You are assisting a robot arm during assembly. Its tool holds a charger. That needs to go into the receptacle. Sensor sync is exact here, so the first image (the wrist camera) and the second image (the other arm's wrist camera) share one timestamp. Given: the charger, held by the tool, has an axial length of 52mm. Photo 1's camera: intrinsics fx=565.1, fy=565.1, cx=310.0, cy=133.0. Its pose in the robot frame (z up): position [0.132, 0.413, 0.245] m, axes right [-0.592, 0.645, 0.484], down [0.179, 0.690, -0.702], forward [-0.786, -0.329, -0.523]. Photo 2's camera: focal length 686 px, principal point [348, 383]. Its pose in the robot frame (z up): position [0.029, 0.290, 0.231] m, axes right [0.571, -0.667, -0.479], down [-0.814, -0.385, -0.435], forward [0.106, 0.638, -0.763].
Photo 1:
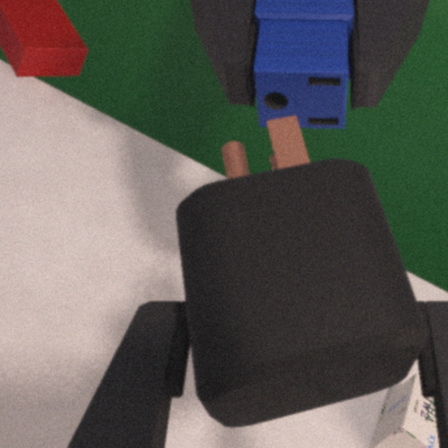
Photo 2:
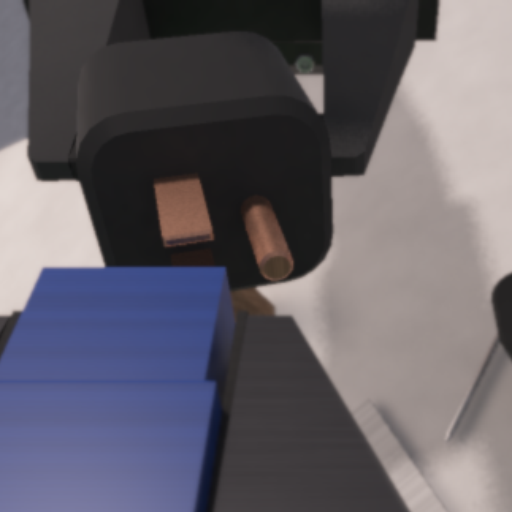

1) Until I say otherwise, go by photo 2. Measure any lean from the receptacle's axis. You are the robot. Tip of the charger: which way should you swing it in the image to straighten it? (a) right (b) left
b
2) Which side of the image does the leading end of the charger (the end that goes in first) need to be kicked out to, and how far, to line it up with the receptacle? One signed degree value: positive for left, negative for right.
13°
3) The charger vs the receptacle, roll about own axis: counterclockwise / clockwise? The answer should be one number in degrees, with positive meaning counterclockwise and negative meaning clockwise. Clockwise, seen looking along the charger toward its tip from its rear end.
0
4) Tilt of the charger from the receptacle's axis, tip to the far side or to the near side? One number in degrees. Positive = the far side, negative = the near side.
-10
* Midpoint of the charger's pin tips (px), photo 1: [259, 141]
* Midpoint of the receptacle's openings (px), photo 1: [301, 101]
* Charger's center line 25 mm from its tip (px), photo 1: [283, 243]
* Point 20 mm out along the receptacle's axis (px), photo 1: [297, 169]
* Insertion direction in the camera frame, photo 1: [0.03, -0.73, 0.68]
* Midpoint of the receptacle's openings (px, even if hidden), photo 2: [152, 322]
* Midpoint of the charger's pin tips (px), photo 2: [234, 274]
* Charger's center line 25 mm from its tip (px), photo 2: [211, 190]
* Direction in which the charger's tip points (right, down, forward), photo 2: [0.27, 0.66, -0.70]
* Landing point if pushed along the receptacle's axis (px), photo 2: [225, 331]
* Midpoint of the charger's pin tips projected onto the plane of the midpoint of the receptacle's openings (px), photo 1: [263, 105]
